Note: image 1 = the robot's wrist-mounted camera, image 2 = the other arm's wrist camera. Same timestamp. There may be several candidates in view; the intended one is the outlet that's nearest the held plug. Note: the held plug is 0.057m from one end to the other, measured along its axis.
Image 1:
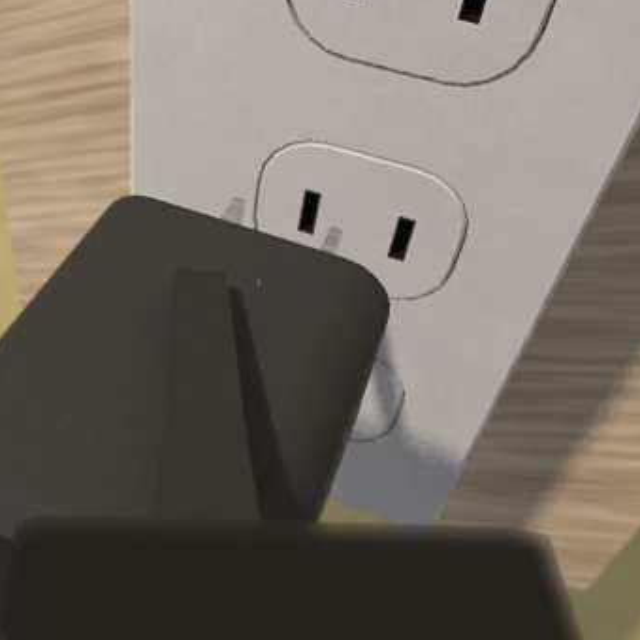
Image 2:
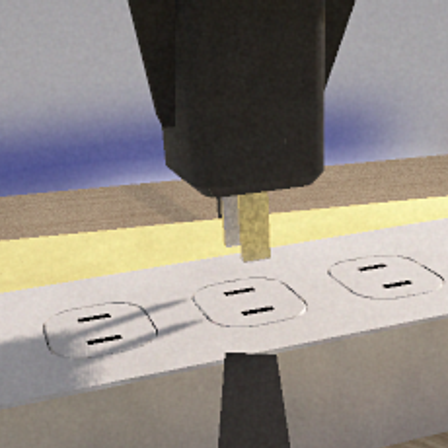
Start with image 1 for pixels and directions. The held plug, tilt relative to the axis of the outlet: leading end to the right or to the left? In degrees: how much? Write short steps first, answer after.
Leading end at (285, 231)
30 mm back along its center line: (192, 397)
If it were straight, that would be at (197, 402)
The difference has a component of 6.1 px to the left
At about 9.72 px/mm, that's 6.1 / 9.72 = 0.6 mm
Its rear end leans asin(0.6 / 30) = 1° that way, so its leading end points to the right
Answer: 1 degree right

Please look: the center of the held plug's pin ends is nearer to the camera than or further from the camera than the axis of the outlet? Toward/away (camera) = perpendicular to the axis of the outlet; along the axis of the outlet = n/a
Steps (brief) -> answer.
Image 1: leading end at (285, 231), outlet at (354, 225)
Image 2: leading end at (246, 252), outlet at (248, 300)
Let g be the gap along the axis, d the offset away from image 1's camera, and s the offset to the right in image 1
s ≈ -7.8 mm
In image 1 it looks 3.8 mm out along the axis: 0.62 g + 0.78 d + 0.04 s = 3.8
In image 2 it looks 10.6 mm out along the axis: 0.93 g - 0.05 d - 0.36 s = 10.6
Solving: g = 8.3 mm, d = -1.3 mm
Answer: nearer

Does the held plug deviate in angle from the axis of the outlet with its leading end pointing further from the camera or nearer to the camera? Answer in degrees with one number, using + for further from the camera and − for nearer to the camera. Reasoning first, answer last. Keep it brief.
If it were straight, the held plug would be seen about 41° from end-on
It's seen about 40° from end-on
Its rear end leans 41 - 40 = 1° nearer to the camera, so its leading end points further from the camera
Answer: 1

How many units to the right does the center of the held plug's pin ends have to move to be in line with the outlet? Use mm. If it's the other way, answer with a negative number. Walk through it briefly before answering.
Leading end at (285, 231), outlet at (354, 225)
Gap along the axis ≈ 8.3 mm
Pushed straight in, it lands at (304, 194)
Its miss has a component of 59.0 px to the left
Scale that way ≈ 7.55 px/mm
Offset = 59.0 / 7.55 = 7.8 mm
Answer: 7.8

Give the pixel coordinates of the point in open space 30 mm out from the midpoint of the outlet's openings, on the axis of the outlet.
(286, 384)

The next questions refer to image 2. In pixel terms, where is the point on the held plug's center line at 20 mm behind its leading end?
(241, 159)

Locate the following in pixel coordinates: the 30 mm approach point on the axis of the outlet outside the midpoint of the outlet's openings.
(239, 159)

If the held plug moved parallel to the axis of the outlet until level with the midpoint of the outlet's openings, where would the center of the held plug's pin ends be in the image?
(248, 288)
